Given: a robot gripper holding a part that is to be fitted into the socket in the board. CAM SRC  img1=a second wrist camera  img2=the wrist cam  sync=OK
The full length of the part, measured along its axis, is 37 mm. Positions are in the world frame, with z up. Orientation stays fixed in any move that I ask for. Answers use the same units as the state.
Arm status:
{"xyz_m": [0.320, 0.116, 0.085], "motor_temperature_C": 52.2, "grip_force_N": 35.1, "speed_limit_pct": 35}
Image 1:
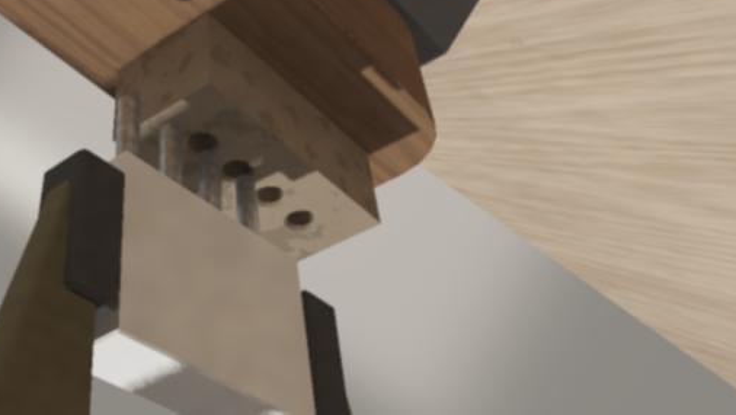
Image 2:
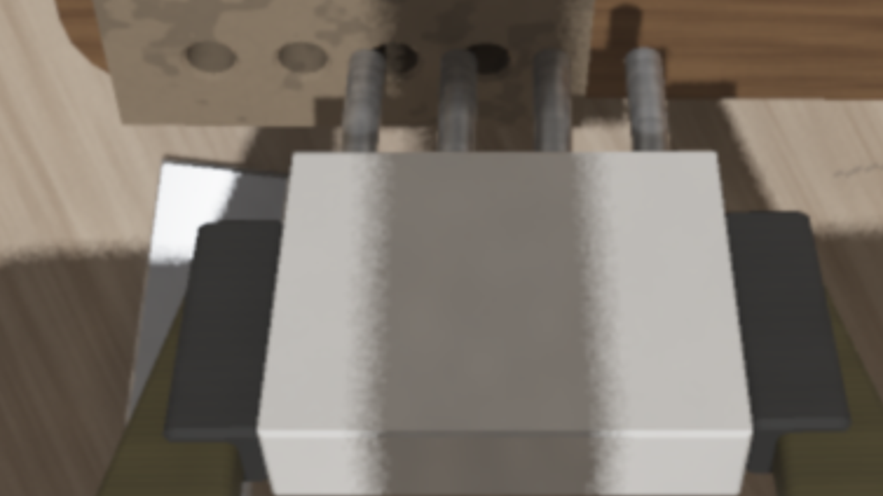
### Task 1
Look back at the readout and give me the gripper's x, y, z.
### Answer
[0.320, 0.116, 0.085]
